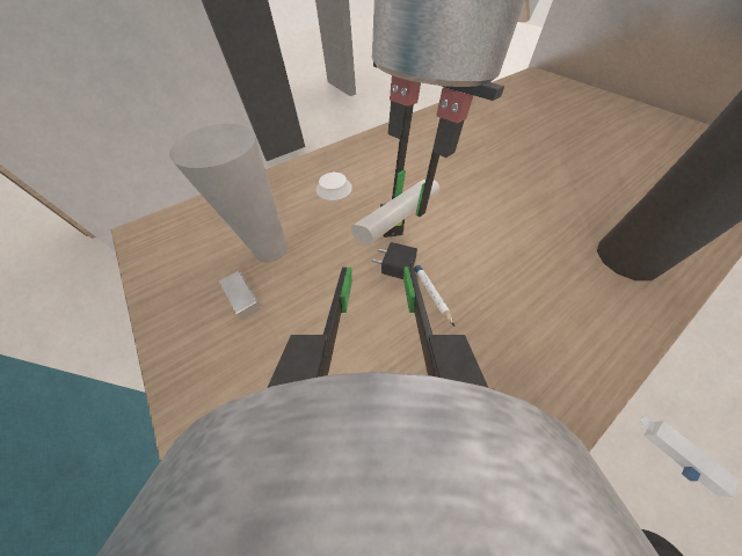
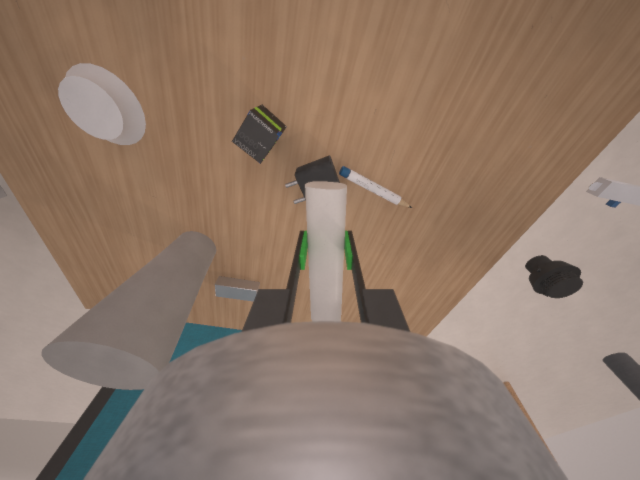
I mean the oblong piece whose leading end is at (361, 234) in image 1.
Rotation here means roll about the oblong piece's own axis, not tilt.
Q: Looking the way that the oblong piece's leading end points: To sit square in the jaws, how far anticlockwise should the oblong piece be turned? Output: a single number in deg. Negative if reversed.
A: 20
